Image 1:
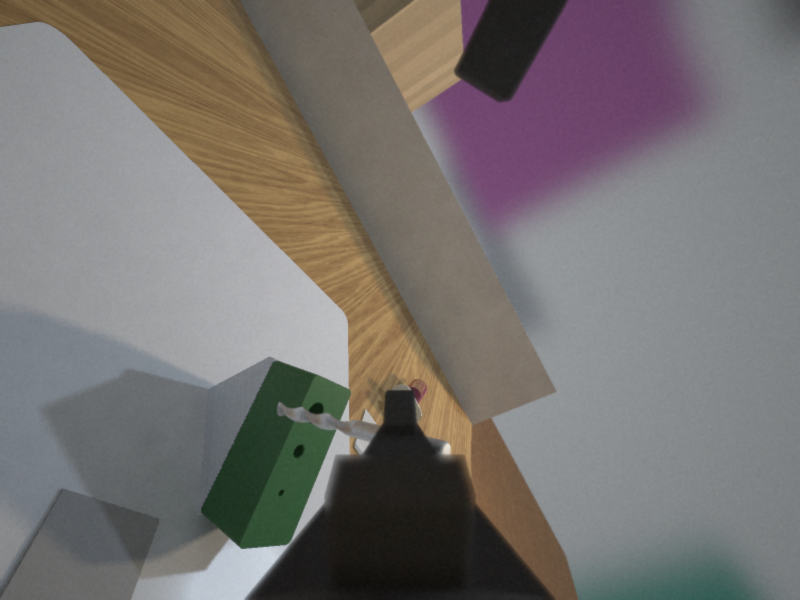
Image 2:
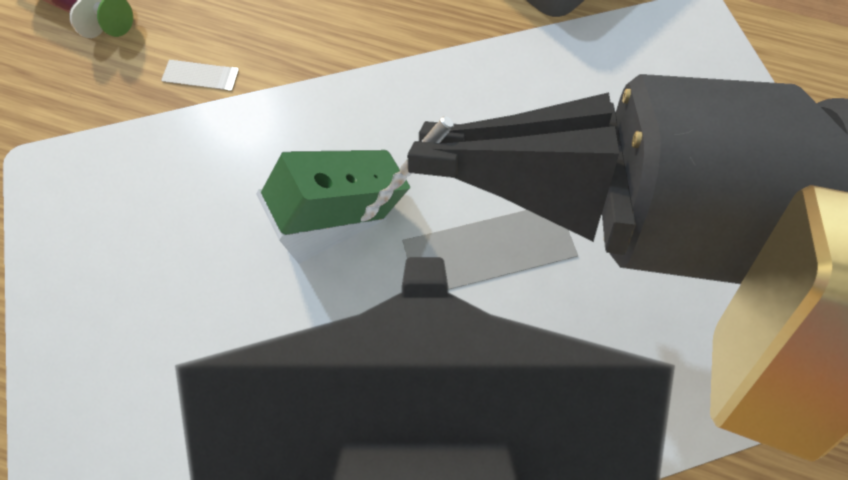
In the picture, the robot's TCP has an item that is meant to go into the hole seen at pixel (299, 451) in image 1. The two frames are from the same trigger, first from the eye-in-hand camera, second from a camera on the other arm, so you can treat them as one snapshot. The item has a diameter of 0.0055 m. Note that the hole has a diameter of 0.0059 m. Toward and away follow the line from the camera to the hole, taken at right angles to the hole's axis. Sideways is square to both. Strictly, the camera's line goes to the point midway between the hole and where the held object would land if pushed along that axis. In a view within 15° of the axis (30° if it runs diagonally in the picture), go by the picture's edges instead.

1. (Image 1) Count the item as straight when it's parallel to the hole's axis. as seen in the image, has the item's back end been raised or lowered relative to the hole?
it's been raised.

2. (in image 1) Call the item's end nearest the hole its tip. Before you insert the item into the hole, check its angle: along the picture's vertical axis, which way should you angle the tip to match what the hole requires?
Up

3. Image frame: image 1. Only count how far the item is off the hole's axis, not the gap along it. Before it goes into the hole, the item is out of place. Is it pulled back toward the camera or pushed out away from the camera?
Pulled back

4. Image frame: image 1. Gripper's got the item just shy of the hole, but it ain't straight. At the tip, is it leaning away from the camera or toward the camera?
Away

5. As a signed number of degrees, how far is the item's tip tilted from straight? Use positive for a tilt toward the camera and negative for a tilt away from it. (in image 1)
-6°

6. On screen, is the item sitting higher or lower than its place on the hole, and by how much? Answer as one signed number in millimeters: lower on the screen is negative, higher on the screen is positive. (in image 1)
+11.0 mm

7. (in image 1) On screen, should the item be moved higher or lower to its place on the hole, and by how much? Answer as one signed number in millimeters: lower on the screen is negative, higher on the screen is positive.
-11.0 mm
